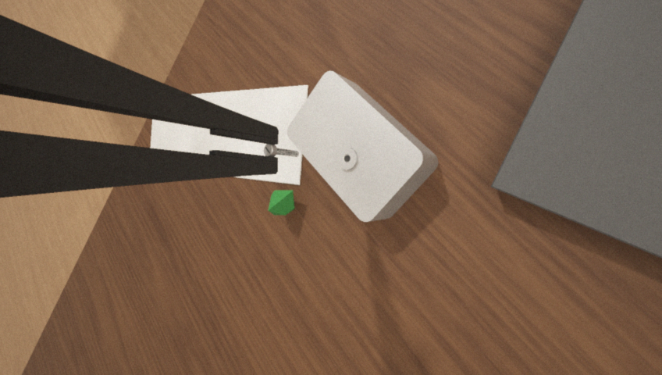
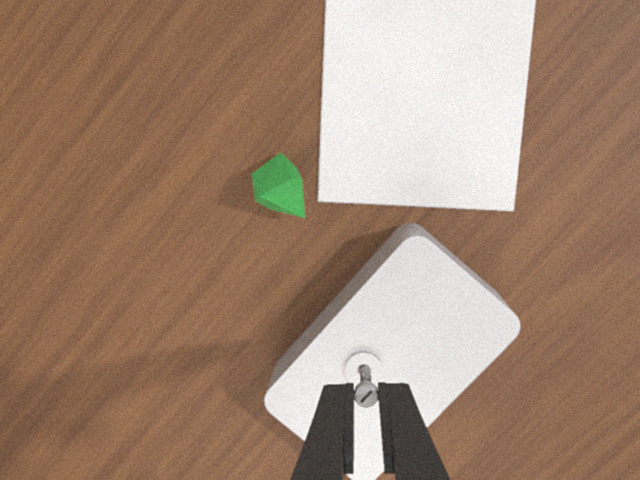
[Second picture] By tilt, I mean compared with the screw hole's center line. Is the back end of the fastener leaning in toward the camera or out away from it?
toward
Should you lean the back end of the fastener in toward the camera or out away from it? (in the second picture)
away
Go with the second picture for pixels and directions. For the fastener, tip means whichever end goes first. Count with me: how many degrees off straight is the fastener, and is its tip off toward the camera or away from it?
4 degrees, away from the camera.
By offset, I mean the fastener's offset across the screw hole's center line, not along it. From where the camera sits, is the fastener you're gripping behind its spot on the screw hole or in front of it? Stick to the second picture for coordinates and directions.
In front
